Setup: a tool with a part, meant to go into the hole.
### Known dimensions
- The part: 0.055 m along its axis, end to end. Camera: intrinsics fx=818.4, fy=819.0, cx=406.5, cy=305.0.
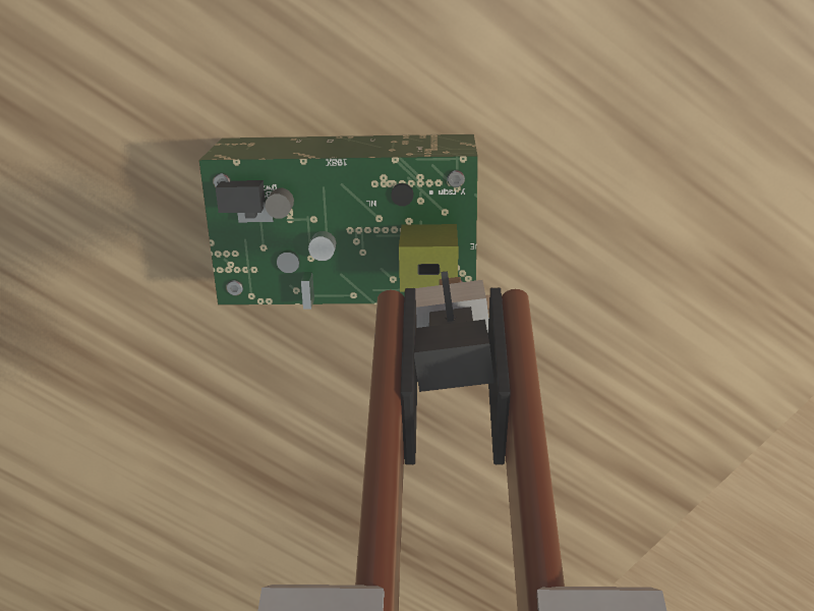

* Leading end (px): (450, 281)
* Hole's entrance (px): (428, 269)
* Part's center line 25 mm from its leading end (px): (451, 313)
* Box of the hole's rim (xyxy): [418, 264, 438, 274]
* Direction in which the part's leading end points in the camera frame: [0.04, -0.28, 0.96]
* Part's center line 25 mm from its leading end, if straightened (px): (451, 331)
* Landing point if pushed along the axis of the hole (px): (449, 256)
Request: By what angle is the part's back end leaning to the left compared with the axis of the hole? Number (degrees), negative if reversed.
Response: 0
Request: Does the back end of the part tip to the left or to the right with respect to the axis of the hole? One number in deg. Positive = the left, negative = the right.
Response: 0
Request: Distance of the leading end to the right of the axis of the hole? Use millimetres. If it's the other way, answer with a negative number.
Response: 5.0
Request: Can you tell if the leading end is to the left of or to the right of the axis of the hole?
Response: Right
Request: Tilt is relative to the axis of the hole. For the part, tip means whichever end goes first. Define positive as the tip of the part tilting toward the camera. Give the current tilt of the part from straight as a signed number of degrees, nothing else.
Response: -8
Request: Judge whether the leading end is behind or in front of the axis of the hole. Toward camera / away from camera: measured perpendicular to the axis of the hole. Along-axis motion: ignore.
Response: In front
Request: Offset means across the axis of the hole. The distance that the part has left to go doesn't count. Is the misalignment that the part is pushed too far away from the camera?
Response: No
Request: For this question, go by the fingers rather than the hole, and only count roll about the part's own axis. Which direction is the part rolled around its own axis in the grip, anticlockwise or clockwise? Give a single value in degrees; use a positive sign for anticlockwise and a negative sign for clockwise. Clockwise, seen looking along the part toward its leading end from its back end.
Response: 7
